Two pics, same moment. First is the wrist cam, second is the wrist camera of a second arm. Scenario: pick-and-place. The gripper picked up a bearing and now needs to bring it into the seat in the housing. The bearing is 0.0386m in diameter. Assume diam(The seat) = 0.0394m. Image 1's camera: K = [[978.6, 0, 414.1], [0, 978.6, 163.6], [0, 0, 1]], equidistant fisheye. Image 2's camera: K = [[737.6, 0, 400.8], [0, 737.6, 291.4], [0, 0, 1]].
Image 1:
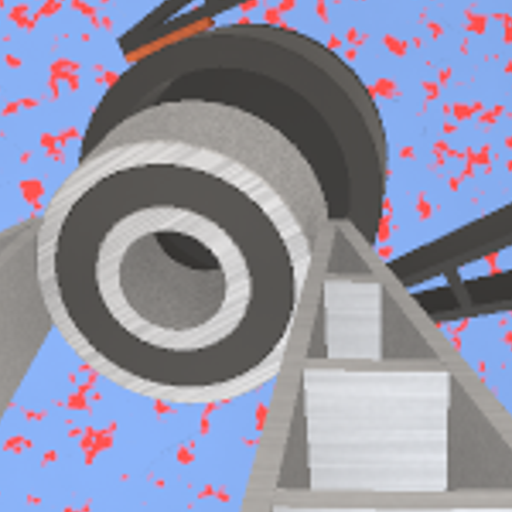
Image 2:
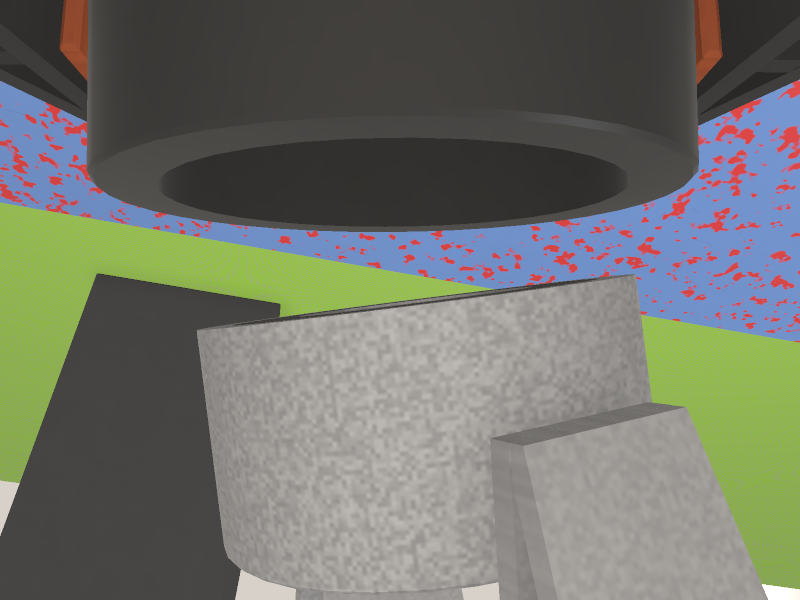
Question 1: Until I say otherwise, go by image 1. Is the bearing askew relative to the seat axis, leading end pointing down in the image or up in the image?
up

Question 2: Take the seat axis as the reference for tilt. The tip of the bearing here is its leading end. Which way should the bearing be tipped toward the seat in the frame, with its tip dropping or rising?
dropping

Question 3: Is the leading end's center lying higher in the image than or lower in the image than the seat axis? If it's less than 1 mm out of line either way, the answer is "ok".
lower

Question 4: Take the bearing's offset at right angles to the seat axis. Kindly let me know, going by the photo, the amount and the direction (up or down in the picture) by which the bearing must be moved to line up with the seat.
Up, 3 mm

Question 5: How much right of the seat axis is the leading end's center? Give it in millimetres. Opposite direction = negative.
-2

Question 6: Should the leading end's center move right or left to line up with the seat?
right
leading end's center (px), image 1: (200, 226)
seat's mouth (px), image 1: (225, 192)
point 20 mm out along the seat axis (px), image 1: (197, 227)
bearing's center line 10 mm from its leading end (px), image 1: (185, 254)
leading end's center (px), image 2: (414, 301)
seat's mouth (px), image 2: (394, 195)
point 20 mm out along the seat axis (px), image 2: (397, 426)
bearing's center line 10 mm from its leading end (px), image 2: (428, 410)
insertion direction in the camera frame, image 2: [-0.01, -1.00, 0.05]
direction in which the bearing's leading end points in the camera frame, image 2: [-0.13, -0.99, 0.00]
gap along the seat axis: 9 mm
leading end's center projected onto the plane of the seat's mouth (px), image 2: (413, 201)
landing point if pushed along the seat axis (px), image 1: (212, 210)
